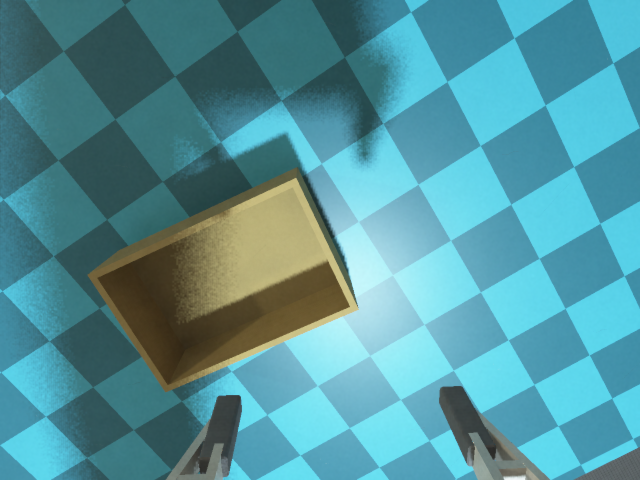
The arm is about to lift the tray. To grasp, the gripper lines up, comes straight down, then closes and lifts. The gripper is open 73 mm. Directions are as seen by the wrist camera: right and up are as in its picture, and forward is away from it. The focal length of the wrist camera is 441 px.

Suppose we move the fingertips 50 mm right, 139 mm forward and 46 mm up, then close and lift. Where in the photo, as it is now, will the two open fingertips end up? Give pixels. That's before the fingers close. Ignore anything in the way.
(350, 260) and (456, 257)

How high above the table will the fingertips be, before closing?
3 mm

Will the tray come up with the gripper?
No

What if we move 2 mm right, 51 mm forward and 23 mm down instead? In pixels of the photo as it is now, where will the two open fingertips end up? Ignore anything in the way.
(264, 412) and (414, 406)

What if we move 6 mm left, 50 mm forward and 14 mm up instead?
(247, 335) and (398, 329)
